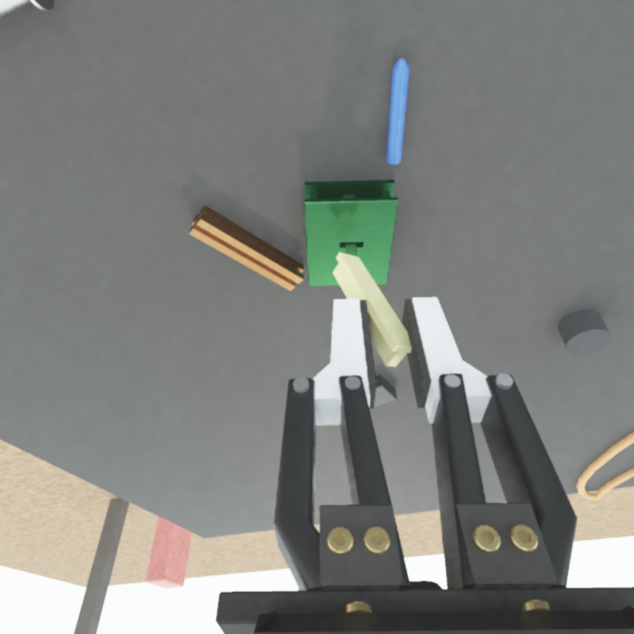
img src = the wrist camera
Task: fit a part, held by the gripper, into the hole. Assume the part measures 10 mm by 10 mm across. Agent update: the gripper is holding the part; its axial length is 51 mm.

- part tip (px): [342, 263]
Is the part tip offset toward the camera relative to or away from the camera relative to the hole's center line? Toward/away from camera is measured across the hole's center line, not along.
toward
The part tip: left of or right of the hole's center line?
left
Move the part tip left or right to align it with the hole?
right
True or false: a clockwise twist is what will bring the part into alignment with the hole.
False
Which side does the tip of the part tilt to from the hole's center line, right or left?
left
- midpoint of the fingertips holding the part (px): [384, 312]
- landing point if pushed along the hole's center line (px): [341, 244]
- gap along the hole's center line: 1.16 cm
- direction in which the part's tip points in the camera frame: [-0.34, -0.70, 0.63]
